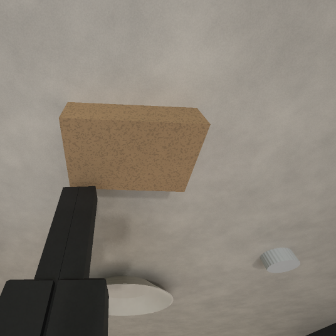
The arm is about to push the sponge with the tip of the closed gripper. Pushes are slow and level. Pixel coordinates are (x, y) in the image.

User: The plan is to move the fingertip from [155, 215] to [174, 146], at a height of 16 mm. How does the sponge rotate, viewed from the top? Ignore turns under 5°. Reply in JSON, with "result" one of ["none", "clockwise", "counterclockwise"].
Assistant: {"result": "counterclockwise"}
